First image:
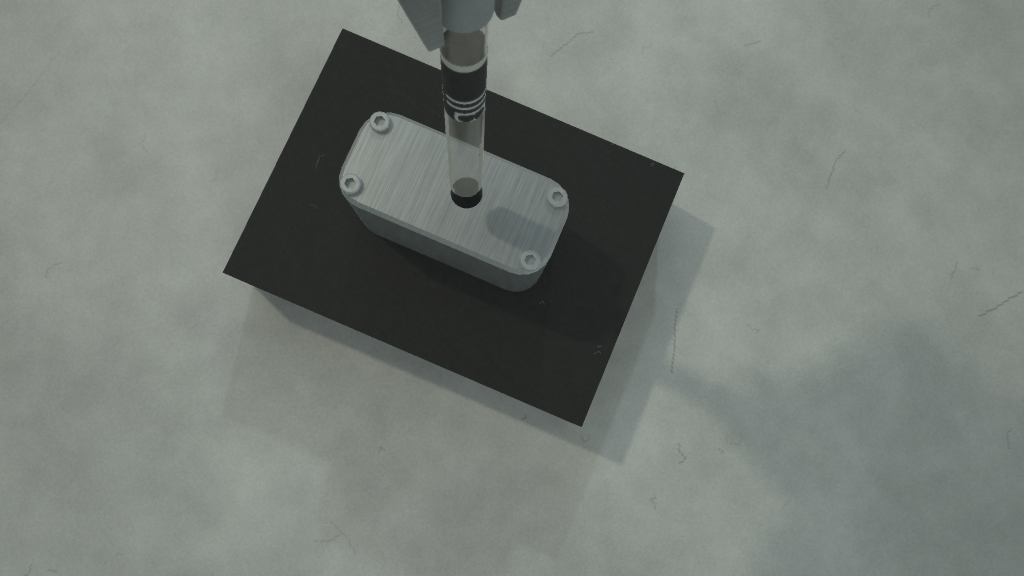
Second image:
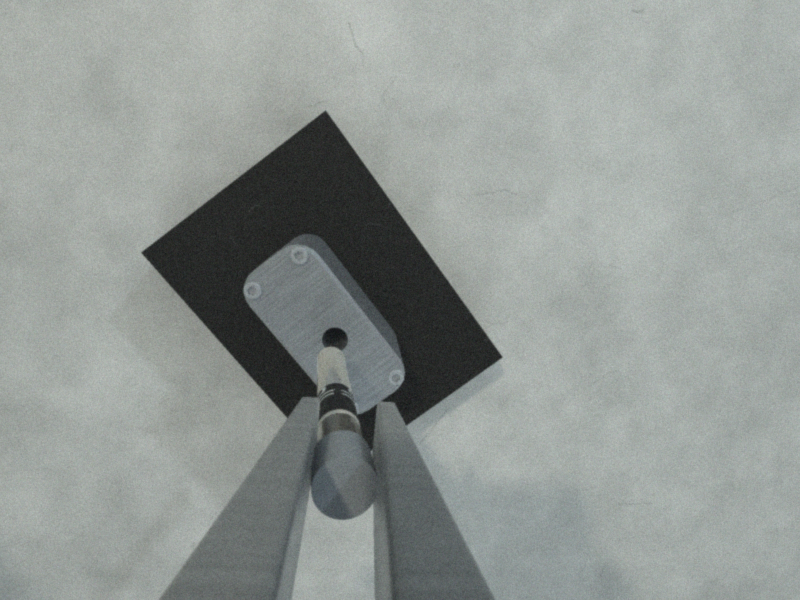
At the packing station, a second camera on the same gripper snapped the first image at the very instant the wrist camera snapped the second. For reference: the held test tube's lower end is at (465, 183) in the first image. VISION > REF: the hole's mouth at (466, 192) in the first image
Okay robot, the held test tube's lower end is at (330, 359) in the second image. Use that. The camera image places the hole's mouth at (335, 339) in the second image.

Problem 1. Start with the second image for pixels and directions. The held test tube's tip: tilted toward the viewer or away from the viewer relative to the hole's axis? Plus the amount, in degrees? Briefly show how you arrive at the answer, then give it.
If it were straight, the held test tube would be seen about 20° from end-on
It's seen about 14° from end-on
Its rear end leans 20 - 14 = 6° toward the viewer, so its tip points away from the viewer
Answer: away, 6°
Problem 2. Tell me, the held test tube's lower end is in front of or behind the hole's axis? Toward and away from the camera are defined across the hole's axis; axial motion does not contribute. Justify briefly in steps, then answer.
The second image: tip at (330, 359), hole at (335, 339)
The first image: tip at (465, 183), hole at (466, 192)
Let g be the gap along the axis, d the offset away from the second image's camera, and s the offset to the right in the second image
s ≈ -0.6 mm
In the second image it looks 7.0 mm out along the axis: 0.3 g + 0.95 d = 7.0
In the first image it looks 2.8 mm out along the axis: 0.26 g - 0.92 d + 0.28 s = 2.8
Solving: g = 17.7 mm, d = 1.8 mm
Answer: behind
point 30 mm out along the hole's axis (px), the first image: (464, 164)
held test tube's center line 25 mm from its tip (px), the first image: (465, 144)
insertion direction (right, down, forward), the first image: [-0.04, 0.13, 0.99]
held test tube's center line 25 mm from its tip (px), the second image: (332, 378)
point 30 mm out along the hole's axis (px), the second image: (331, 367)
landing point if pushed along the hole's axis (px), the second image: (333, 343)
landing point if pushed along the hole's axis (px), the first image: (467, 198)
